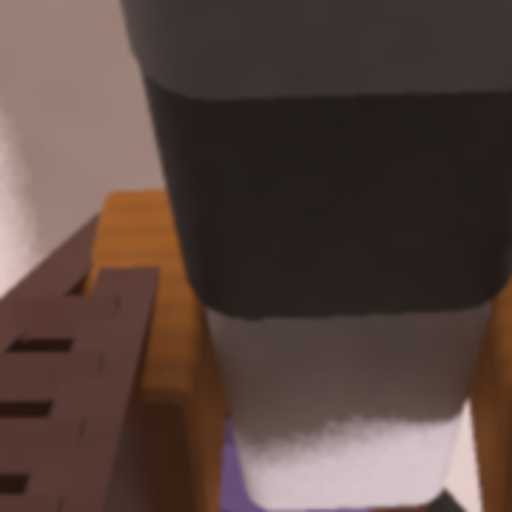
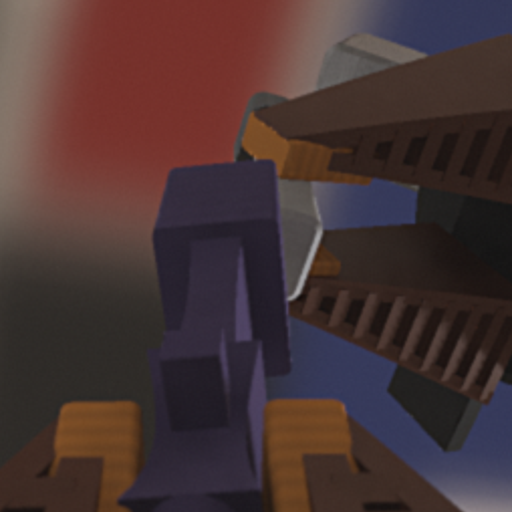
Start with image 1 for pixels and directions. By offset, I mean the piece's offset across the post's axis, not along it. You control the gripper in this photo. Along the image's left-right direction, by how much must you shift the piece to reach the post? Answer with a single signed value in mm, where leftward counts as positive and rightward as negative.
-5.2 mm
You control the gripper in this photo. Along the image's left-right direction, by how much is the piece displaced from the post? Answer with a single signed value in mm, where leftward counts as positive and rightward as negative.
+5.2 mm
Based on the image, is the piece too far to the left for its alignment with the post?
Yes
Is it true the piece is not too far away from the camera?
No
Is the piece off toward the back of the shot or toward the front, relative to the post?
Toward the back
